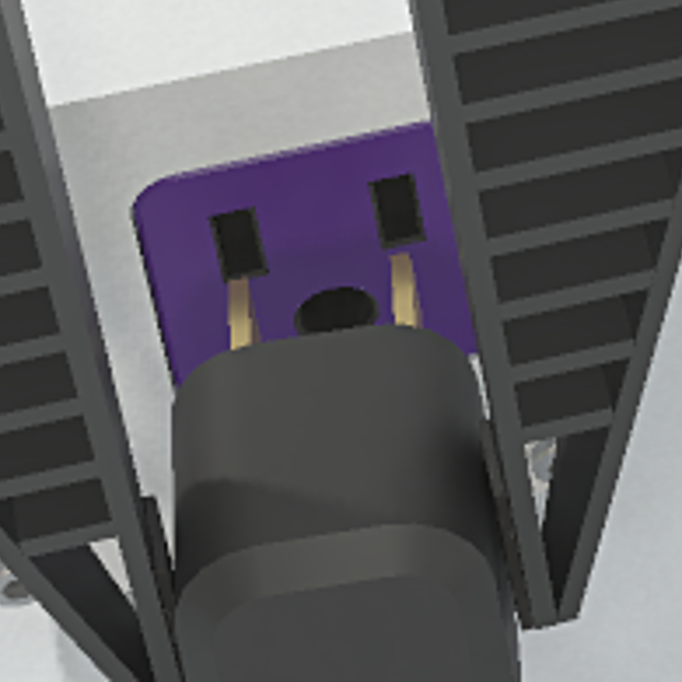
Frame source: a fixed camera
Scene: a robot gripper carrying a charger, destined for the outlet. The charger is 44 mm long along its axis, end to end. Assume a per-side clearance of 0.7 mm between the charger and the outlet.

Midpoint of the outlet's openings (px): (327,269)
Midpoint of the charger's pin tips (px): (335,344)
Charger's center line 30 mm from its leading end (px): (348,591)
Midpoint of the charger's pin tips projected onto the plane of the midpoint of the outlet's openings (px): (319,266)
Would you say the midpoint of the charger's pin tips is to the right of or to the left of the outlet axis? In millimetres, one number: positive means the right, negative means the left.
-0.5
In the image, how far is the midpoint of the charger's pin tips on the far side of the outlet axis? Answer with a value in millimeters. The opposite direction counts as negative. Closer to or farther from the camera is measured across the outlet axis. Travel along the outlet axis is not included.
-0.6
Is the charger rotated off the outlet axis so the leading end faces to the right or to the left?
Right
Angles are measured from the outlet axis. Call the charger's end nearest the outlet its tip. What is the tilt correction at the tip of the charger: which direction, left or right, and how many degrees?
Left, 5°
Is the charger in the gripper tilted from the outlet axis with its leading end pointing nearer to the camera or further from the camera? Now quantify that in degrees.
Further, 12°
